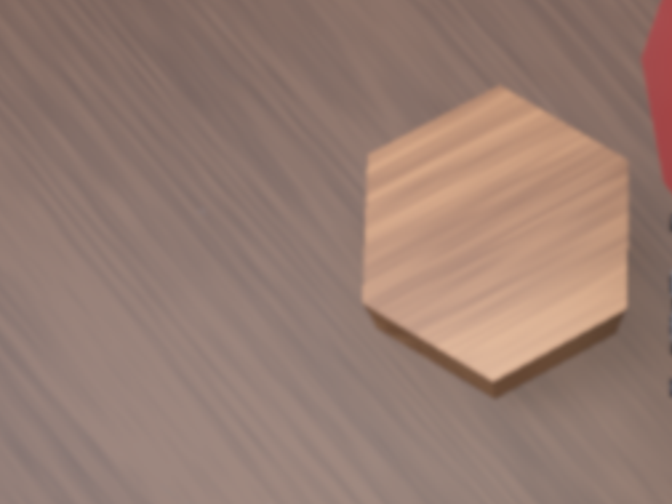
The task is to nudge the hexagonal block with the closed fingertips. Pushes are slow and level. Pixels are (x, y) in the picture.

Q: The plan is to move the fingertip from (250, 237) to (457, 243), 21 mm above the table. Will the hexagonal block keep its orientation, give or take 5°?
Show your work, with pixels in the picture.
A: In the picture, it goes mostly right.
The center of mass is at (497, 248).
The push's line passes through the center of mass.
Pushing right, through the center of mass, slides it with almost no turn.
Answer: Yes.
